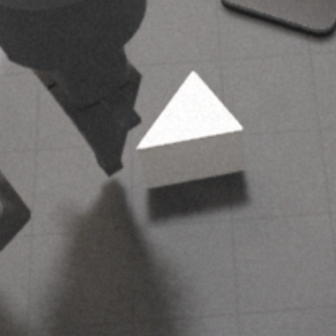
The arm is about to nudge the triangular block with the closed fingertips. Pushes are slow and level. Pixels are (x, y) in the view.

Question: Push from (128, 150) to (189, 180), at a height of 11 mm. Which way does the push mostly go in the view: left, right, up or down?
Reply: right

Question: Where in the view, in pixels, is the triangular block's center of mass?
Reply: (194, 137)

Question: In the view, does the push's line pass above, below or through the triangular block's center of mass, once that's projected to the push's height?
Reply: Below it

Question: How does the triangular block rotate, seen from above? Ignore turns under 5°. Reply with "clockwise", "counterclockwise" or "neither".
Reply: counterclockwise
